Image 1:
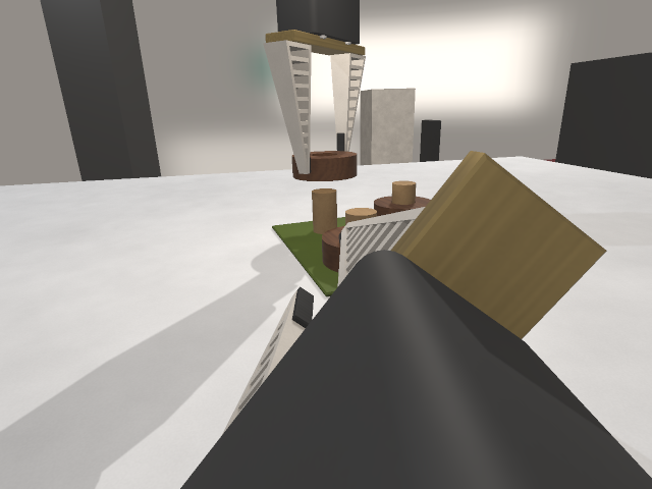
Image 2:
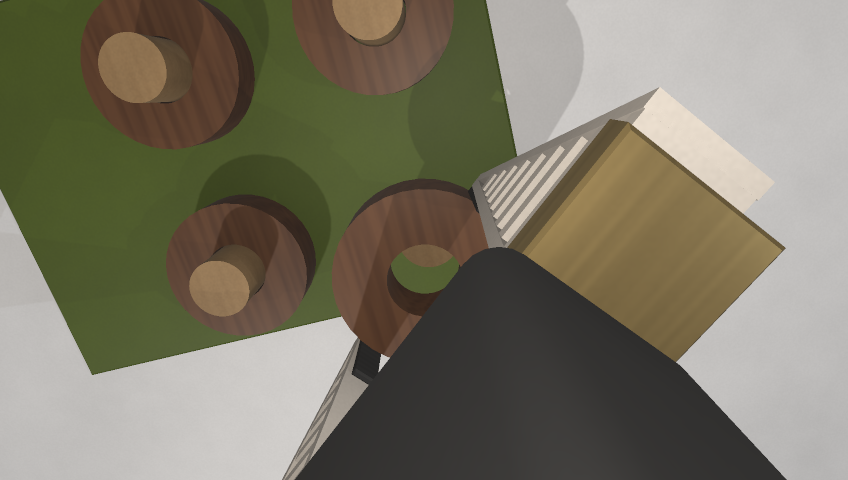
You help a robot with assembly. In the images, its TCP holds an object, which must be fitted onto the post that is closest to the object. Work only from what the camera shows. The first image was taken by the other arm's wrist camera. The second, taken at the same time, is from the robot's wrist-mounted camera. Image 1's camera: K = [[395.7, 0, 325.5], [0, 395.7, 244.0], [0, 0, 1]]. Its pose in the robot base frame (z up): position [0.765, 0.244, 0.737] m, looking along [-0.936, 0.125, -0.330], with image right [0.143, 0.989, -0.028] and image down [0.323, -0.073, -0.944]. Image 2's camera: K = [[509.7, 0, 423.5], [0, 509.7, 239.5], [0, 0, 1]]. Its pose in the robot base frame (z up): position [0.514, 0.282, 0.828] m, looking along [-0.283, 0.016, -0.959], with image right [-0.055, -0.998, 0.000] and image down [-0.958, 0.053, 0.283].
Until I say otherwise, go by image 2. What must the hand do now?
Shift the object 1.3 mm right and 3.9 mm closer to the camera. Then guide it straight on.
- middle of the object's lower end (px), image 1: x=324, y=175
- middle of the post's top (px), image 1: x=324, y=190
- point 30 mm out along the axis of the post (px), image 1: x=322, y=150
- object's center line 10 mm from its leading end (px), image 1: x=324, y=162
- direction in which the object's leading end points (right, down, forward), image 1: [0.03, 0.94, 0.33]
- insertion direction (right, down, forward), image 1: [0.03, 0.94, 0.33]
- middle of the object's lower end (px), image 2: x=425, y=261
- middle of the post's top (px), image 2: x=428, y=238
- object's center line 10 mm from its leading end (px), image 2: x=425, y=273
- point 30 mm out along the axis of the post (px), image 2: x=429, y=271
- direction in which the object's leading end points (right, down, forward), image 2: [0.00, -0.28, 0.96]
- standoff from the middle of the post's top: 10.7 mm
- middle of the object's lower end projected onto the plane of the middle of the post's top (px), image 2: x=424, y=250
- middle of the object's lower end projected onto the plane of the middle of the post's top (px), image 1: x=325, y=189
